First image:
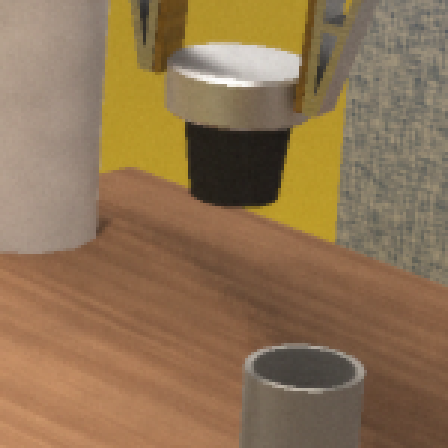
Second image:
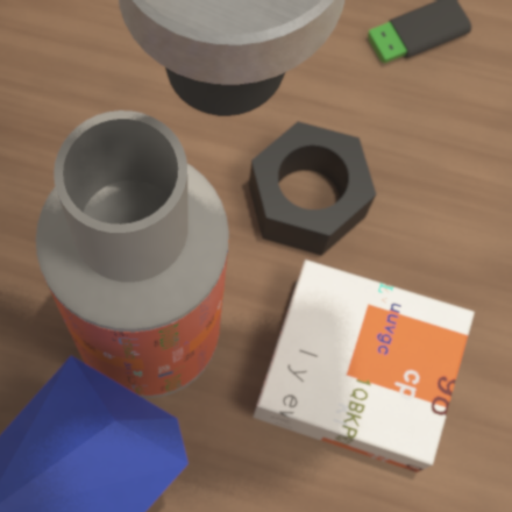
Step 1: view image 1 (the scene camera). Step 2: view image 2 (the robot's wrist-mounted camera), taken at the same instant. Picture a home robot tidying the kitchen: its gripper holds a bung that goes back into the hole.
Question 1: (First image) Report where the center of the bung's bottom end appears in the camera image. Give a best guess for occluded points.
x=234, y=194
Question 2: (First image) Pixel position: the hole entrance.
x=304, y=368
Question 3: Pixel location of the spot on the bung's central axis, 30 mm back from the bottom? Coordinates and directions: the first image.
x=241, y=74
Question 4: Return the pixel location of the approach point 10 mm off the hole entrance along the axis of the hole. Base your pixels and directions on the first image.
x=307, y=330
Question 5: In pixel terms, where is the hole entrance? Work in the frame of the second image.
x=120, y=170
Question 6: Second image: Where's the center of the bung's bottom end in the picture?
x=225, y=62
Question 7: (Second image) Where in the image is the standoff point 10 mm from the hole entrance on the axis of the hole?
x=116, y=149
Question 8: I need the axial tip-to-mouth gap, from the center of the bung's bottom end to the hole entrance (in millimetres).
41 mm
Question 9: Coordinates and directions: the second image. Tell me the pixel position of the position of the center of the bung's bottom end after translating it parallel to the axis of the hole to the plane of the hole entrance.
x=218, y=166
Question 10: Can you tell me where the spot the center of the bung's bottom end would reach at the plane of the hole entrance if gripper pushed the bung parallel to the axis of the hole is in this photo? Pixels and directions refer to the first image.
x=224, y=349
